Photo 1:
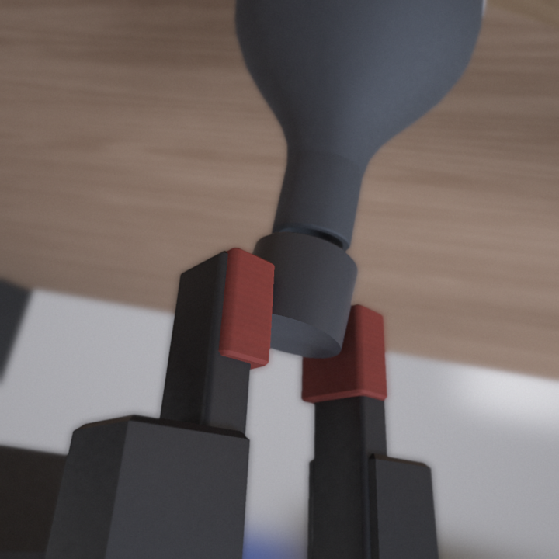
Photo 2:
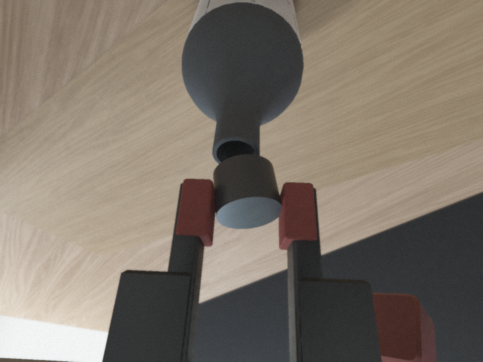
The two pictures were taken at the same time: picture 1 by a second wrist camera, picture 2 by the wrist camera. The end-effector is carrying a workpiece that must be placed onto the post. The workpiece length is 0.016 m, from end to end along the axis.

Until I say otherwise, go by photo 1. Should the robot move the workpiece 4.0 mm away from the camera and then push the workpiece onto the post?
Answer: No. Tilt the workpiece's back end 4 degrees right and 9 degrees away from the camera, pivoting on its leading end. Then make that move, and slide it straight on.

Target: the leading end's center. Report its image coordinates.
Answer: (305, 260)

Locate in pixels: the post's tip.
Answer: (310, 241)

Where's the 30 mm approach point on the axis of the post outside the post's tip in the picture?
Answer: (279, 391)

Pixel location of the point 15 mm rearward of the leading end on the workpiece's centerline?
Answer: (285, 333)

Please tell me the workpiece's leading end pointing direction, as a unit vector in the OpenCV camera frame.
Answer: [0.26, -0.87, 0.41]

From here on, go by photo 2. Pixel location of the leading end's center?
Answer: (243, 173)

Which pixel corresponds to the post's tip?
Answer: (235, 154)

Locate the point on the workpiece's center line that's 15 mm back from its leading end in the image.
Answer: (249, 212)

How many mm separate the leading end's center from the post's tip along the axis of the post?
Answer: 5.5 mm

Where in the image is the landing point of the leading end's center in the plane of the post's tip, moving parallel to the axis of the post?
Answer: (244, 161)

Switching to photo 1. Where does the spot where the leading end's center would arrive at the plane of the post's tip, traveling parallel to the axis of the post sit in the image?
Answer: (311, 234)

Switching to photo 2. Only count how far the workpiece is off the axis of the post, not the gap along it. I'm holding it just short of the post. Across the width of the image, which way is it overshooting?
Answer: To the right.

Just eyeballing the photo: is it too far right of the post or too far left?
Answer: It's too far right.

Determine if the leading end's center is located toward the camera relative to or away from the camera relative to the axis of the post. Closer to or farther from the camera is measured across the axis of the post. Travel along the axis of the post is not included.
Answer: away

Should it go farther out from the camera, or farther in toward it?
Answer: Farther in toward the camera, 2.8 mm.
